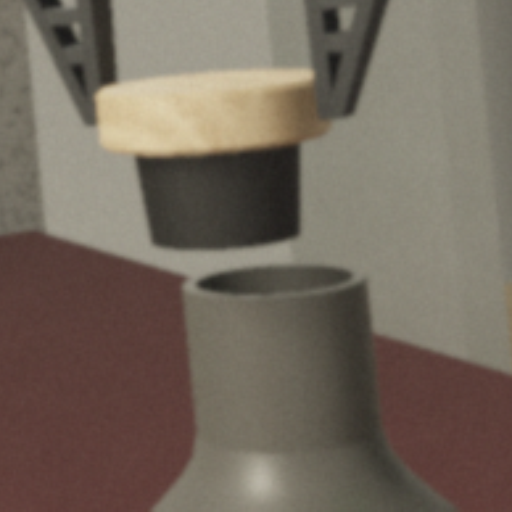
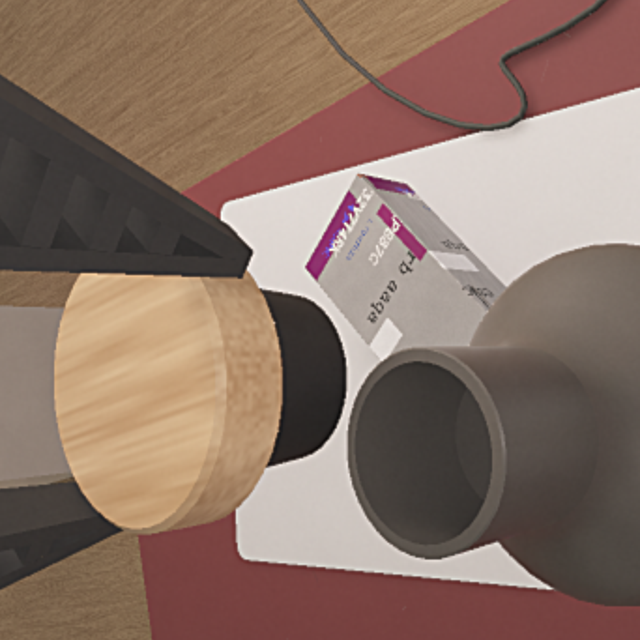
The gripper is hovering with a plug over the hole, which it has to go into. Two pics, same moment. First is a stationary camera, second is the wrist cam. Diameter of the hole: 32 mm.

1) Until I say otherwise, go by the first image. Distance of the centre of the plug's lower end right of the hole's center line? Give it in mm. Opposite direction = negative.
-8.6
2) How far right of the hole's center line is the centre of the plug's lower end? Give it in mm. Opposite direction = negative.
-8.6
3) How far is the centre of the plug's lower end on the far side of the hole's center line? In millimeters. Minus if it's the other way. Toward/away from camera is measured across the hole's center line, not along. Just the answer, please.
-21.5
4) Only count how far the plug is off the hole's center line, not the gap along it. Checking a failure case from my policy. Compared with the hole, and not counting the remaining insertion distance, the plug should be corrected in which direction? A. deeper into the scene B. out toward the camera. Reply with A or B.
A
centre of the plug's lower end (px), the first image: [225, 237]
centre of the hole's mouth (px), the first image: [273, 279]
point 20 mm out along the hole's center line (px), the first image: [264, 181]
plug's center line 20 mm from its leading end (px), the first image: [215, 134]
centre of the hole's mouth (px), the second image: [419, 452]
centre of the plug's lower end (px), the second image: [289, 376]
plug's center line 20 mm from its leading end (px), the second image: [188, 381]
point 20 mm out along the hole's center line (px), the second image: [333, 466]
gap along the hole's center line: 12.7 mm
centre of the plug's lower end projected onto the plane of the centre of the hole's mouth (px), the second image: [343, 374]
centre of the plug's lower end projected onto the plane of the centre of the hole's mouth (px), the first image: [231, 302]
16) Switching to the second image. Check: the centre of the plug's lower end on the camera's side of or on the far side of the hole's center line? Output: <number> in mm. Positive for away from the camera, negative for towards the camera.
17.3
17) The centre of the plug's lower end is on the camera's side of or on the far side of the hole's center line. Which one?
far side
